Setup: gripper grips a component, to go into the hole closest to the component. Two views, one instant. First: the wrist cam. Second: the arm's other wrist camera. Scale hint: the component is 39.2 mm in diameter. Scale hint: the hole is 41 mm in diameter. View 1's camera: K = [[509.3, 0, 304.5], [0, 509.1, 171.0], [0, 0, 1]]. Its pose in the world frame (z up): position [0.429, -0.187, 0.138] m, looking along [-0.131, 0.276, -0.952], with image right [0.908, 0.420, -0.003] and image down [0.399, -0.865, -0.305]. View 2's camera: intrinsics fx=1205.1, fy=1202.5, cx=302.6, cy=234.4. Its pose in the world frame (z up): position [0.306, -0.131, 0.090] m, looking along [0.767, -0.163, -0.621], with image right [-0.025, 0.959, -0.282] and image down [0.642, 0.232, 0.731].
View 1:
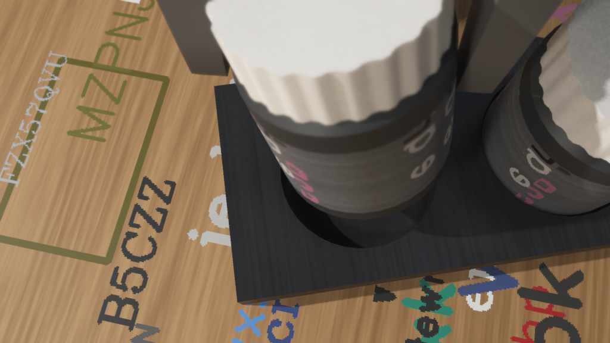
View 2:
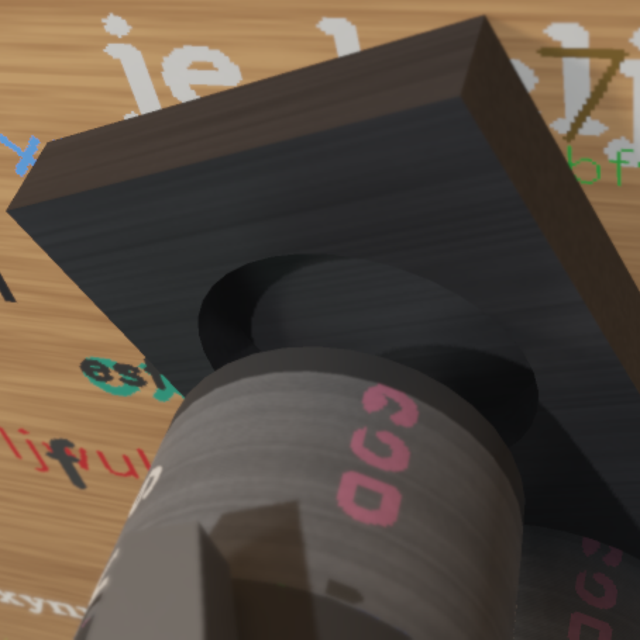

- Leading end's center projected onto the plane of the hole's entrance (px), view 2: (376, 370)
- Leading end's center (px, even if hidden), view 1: (364, 144)
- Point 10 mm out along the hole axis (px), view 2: (340, 441)
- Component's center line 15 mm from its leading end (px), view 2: (315, 583)
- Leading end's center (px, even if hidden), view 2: (344, 475)

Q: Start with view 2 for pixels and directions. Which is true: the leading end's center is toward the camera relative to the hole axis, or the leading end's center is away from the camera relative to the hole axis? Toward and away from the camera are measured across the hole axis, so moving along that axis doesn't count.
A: Toward
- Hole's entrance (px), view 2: (363, 370)
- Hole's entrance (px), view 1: (358, 170)

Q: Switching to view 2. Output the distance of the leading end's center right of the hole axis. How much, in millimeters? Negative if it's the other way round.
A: 1.5

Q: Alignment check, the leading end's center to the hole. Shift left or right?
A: Left
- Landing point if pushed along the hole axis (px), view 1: (358, 164)

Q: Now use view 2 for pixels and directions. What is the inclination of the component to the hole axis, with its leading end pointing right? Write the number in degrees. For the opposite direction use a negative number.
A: -2

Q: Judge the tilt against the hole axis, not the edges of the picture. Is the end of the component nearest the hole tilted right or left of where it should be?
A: left
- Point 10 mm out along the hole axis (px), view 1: (362, 157)
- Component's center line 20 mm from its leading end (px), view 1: (353, 96)

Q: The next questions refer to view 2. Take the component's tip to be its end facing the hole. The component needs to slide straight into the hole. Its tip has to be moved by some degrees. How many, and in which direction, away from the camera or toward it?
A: 15 degrees, toward the camera.
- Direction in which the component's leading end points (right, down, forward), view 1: [0.22, 0.44, 0.87]
